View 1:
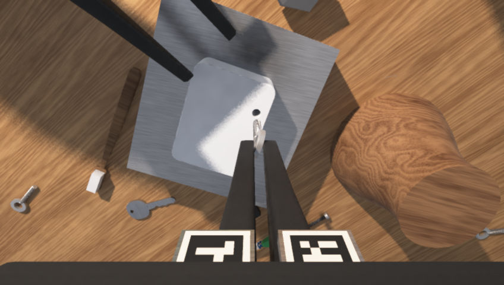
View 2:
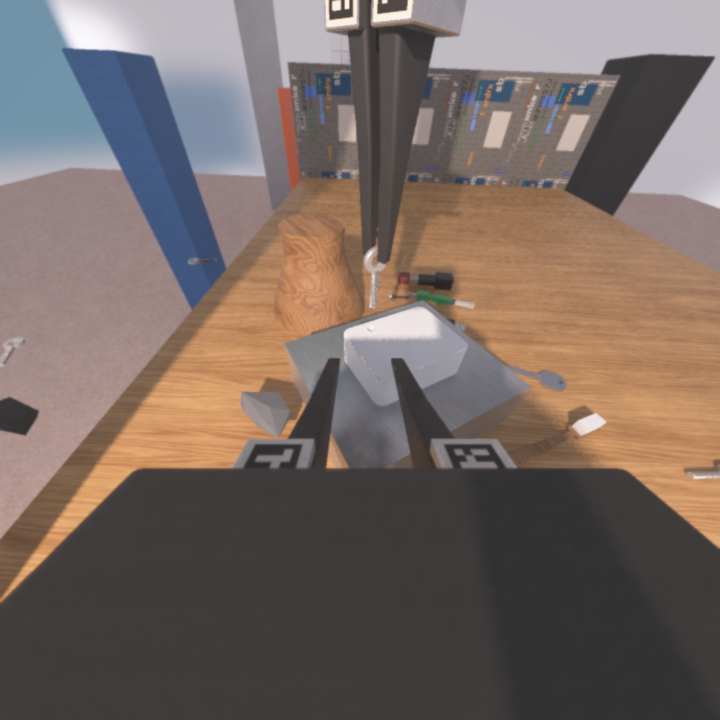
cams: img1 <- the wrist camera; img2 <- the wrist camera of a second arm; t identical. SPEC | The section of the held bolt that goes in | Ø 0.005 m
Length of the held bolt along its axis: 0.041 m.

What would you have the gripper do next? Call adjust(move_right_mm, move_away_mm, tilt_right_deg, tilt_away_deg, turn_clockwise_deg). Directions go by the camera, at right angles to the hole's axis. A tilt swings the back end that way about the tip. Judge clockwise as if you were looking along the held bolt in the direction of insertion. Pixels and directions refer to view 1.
adjust(0.0, 0.0, 0, 0, 0)
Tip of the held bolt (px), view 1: [256, 122]
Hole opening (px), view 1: [256, 113]
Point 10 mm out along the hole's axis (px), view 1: [256, 117]
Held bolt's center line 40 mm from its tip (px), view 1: [258, 149]
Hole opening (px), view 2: [371, 328]
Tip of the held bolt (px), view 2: [372, 306]
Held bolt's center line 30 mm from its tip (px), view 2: [376, 265]
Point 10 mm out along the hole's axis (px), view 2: [372, 317]
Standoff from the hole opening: 19.6 mm
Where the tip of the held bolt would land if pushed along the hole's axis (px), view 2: [371, 328]
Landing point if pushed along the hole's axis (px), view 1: [256, 113]
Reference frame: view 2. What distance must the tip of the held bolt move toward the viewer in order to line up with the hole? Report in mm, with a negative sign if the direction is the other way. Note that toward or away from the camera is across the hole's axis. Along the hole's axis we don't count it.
0.0
